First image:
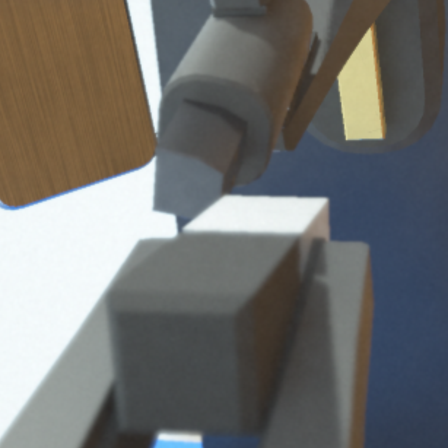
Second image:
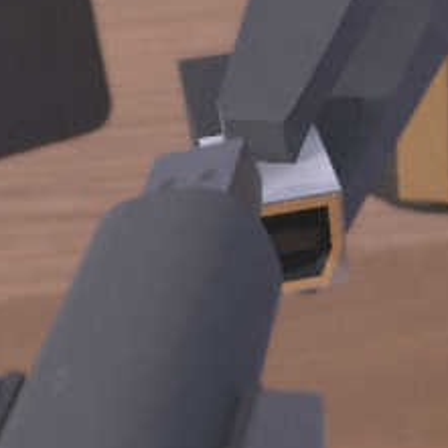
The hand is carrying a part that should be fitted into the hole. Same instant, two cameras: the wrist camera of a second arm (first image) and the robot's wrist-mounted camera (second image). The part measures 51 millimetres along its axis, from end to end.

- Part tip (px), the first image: (188, 188)
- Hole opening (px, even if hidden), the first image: (278, 250)
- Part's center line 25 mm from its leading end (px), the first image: (237, 87)
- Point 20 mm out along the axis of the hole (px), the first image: (315, 205)
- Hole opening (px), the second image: (287, 247)
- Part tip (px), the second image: (217, 182)
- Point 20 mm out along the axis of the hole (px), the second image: (332, 381)
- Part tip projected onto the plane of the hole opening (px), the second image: (211, 164)
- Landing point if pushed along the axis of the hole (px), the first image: (178, 195)

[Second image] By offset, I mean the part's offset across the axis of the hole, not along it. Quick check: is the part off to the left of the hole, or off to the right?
It's off to the left.

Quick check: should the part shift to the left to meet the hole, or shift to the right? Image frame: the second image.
It should shift to the right.

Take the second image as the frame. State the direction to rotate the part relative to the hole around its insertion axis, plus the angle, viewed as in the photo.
clockwise, 13°

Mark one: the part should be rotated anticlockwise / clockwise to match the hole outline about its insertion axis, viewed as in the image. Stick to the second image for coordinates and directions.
clockwise

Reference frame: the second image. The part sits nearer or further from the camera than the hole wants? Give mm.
Nearer, 11 mm.

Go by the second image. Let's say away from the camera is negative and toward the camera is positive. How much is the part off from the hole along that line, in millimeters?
+11 mm

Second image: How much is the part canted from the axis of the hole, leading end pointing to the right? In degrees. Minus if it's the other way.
18

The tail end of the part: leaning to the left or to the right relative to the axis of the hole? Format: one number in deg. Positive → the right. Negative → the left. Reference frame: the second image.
-18

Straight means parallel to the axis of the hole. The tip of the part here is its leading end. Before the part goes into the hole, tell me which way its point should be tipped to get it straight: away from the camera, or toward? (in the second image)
Toward

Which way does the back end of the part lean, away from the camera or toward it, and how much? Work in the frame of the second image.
Toward the camera, 5 degrees.

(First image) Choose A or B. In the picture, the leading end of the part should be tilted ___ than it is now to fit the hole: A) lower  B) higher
B

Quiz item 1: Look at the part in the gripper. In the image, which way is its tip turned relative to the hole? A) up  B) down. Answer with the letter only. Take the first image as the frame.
B
